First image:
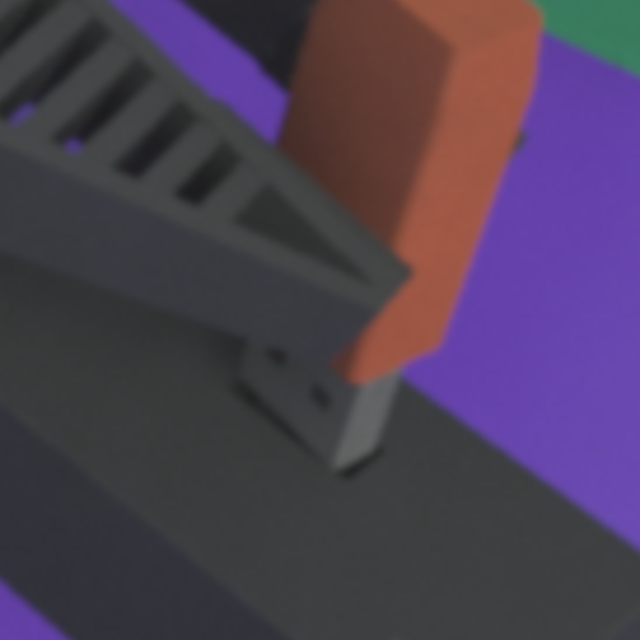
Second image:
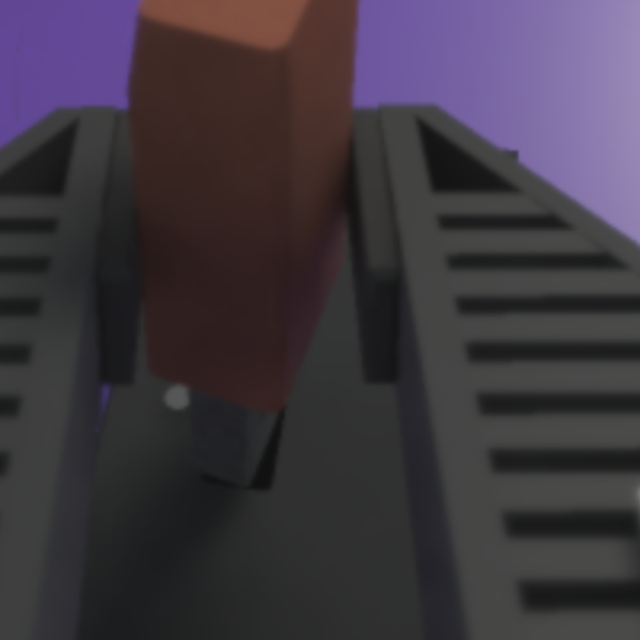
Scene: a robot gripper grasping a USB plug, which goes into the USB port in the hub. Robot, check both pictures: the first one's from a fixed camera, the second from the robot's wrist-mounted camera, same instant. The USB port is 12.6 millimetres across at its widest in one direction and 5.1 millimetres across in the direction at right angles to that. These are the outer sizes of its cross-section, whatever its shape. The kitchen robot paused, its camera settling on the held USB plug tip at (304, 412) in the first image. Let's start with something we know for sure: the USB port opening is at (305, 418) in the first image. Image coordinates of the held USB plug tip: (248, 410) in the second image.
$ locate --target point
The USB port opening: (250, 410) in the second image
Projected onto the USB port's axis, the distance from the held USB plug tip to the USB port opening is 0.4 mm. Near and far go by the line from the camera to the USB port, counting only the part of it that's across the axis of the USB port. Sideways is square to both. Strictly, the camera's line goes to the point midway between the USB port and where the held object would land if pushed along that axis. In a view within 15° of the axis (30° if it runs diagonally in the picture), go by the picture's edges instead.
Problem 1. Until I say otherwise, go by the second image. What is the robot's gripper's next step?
Turn the USB plug 11° counterclockwise, as seen from its top. Then push it straight in.
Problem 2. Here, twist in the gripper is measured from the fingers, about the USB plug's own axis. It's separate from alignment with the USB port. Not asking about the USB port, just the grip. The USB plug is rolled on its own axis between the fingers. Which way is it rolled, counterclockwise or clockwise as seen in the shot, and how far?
Clockwise, 20°
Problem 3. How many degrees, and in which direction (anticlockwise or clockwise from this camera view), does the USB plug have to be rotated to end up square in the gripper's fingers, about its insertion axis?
20°, anticlockwise
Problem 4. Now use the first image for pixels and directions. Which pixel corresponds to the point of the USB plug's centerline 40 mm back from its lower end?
(423, 41)
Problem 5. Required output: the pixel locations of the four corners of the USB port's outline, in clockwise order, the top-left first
(225, 387), (264, 359), (386, 450), (347, 481)
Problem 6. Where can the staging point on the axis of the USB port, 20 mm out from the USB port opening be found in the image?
(362, 245)
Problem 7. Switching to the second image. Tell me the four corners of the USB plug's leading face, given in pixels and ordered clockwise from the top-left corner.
(247, 336), (303, 353), (249, 489), (189, 470)
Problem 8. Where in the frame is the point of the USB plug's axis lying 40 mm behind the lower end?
(247, 27)
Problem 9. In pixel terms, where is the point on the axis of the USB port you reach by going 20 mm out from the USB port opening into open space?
(248, 242)
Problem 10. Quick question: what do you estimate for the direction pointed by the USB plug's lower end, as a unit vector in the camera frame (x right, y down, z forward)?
[0.00, 0.73, 0.68]
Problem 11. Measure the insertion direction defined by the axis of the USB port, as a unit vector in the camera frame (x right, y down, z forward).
[0.01, 0.73, 0.68]
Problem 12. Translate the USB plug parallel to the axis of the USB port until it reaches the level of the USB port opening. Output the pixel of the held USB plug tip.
(248, 413)
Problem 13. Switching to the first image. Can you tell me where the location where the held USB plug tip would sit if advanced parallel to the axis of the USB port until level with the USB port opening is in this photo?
(303, 416)
